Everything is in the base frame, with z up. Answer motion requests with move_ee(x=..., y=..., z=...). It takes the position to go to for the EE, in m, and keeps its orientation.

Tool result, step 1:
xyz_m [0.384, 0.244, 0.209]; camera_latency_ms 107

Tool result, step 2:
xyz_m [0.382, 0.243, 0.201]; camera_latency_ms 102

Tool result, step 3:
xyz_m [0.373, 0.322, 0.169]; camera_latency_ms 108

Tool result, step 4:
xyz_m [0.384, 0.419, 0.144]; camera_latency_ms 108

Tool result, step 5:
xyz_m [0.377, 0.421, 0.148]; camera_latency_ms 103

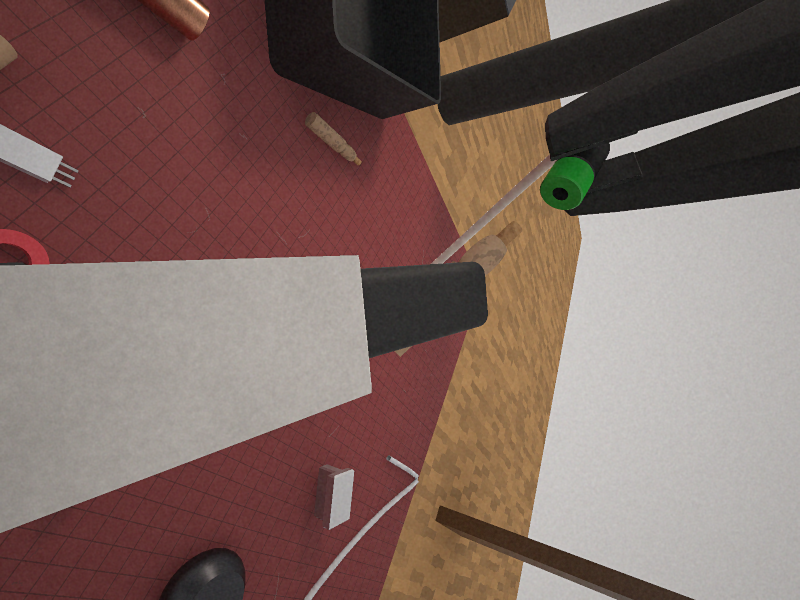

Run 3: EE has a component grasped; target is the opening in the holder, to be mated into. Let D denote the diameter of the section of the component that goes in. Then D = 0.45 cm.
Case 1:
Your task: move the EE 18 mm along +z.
move_ee(x=0.377, y=0.421, z=0.166)
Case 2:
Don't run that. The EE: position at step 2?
[0.382, 0.243, 0.201]
